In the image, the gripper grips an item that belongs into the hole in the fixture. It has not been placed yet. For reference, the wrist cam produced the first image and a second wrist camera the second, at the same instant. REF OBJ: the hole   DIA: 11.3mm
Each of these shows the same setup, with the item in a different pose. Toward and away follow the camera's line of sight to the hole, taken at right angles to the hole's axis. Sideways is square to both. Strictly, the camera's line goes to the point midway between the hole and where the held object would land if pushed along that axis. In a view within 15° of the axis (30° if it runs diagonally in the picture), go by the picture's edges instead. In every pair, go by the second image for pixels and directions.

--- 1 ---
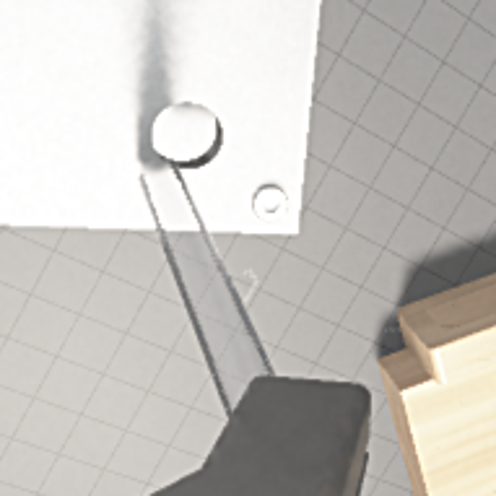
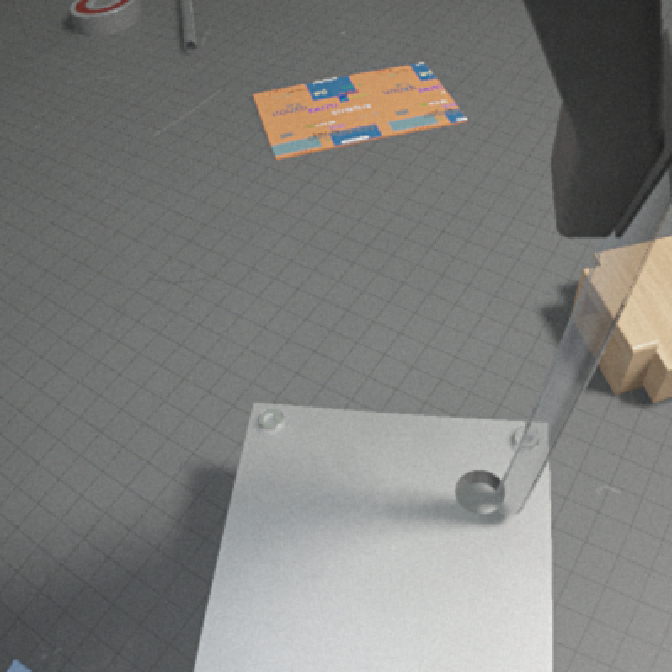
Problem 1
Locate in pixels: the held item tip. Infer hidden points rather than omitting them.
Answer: (509, 501)
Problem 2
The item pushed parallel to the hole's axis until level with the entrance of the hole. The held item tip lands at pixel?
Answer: (506, 512)
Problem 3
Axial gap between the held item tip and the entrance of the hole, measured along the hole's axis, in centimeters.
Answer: 0.53 cm

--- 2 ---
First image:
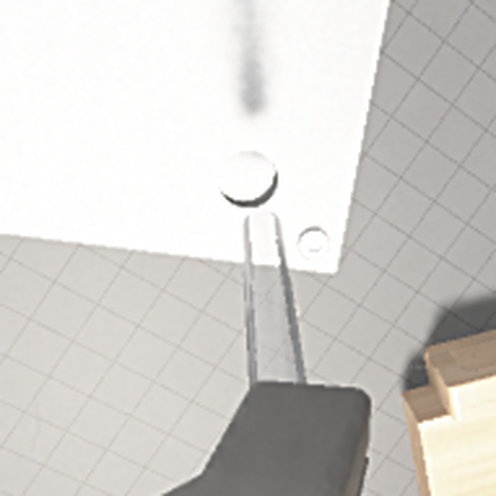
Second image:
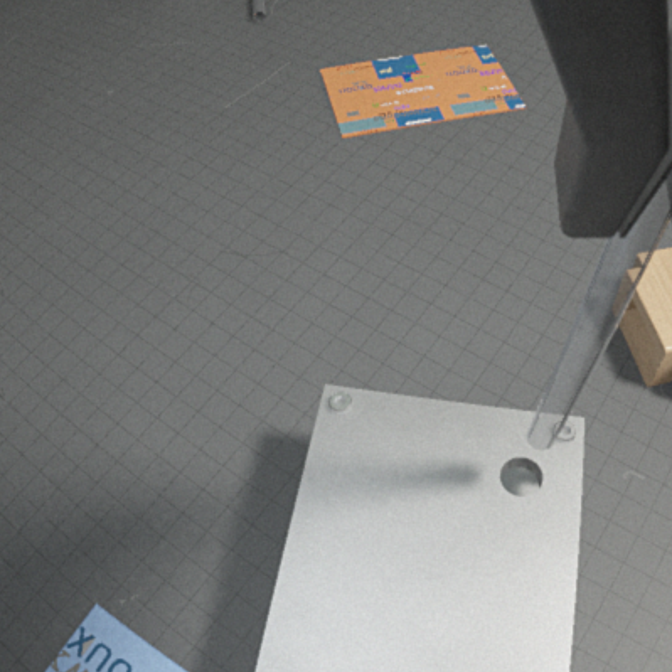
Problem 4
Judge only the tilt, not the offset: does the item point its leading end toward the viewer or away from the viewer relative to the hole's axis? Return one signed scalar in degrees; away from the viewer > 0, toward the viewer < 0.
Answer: 6
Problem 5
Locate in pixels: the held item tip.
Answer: (541, 436)
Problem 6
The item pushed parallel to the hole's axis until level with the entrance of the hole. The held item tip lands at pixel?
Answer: (526, 480)
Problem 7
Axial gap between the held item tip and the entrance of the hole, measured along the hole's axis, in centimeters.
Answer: 2.49 cm

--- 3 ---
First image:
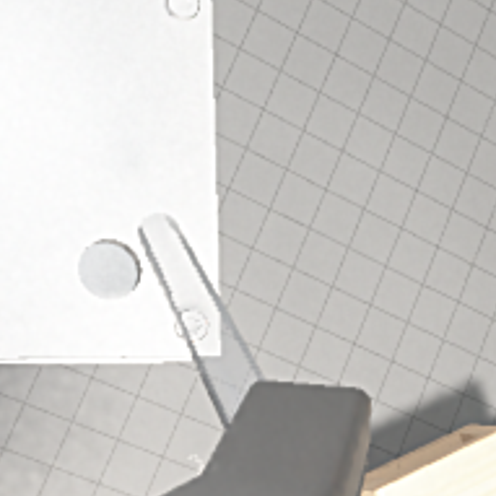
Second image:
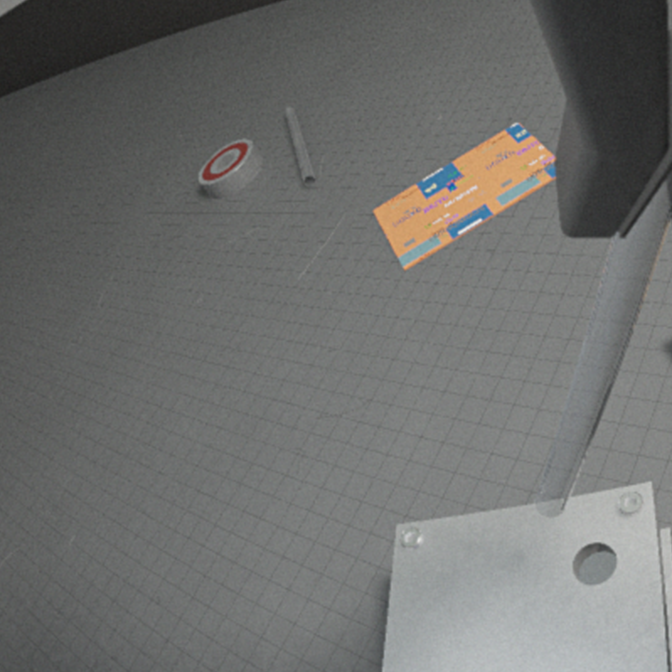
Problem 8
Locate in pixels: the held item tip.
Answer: (550, 503)
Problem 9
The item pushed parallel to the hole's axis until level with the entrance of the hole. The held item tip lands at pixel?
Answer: (581, 549)
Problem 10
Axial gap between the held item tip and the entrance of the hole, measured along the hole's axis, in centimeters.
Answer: 2.73 cm

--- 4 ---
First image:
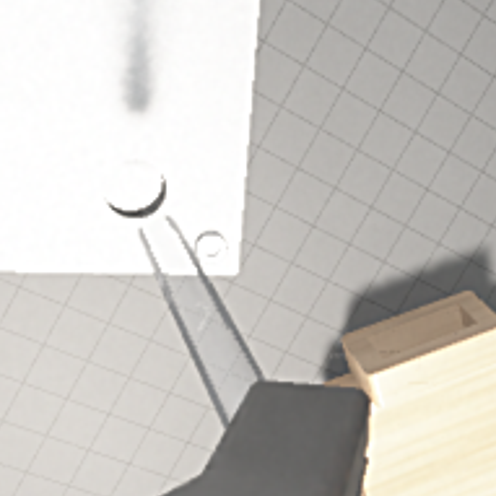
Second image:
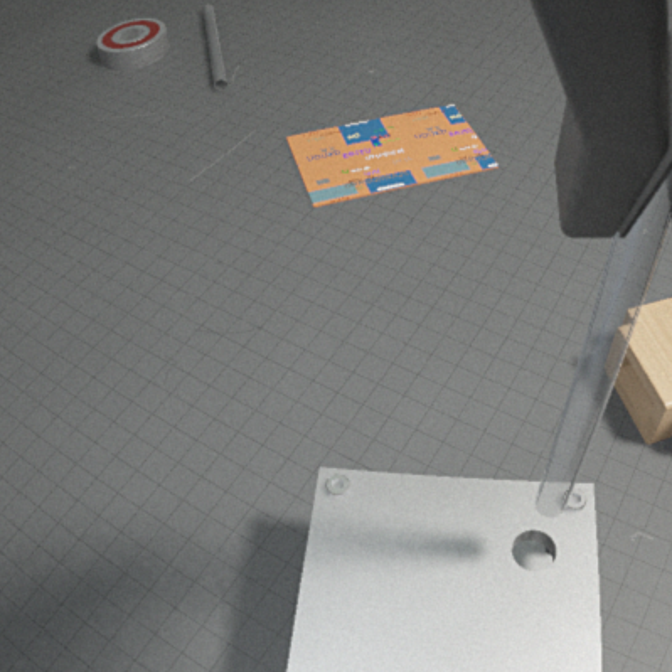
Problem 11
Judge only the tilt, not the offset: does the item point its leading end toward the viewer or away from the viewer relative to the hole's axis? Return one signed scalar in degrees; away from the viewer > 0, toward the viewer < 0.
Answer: 0
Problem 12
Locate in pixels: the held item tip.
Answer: (550, 503)
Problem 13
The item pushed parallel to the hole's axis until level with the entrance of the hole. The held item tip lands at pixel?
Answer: (532, 549)
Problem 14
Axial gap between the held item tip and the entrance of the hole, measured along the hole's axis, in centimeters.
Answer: 2.53 cm

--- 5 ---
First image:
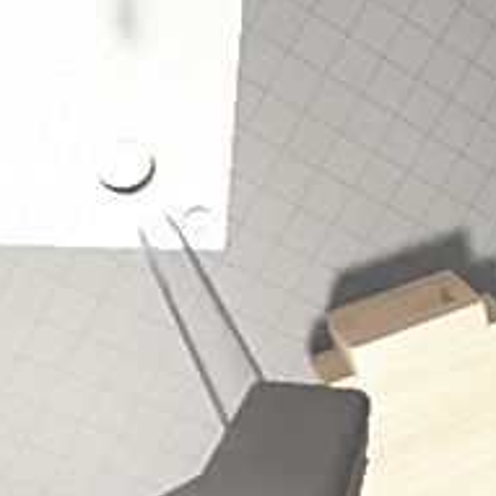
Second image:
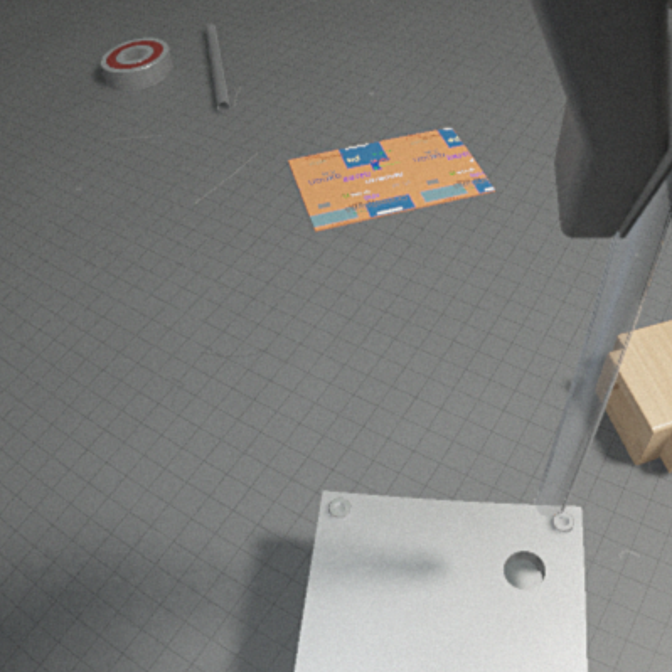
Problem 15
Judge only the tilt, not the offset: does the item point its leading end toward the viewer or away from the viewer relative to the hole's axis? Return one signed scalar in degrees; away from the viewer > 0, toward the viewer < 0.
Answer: 0
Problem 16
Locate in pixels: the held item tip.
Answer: (550, 503)
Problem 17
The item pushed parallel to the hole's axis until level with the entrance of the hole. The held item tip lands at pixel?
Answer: (524, 570)
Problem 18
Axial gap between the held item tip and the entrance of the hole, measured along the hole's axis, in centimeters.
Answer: 3.89 cm
